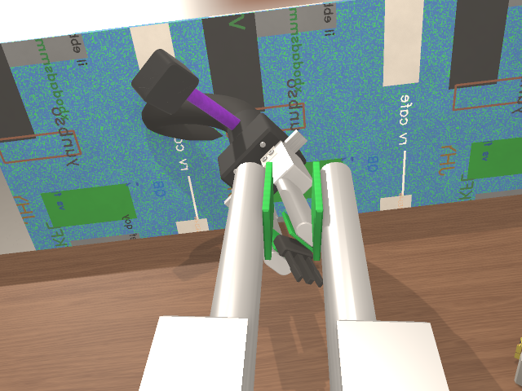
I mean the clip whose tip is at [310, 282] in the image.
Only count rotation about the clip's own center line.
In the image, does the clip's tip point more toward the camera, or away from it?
toward

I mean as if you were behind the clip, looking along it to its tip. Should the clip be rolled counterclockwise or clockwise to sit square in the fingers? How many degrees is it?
counterclockwise, 15°

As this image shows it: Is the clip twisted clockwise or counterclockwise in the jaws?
counterclockwise
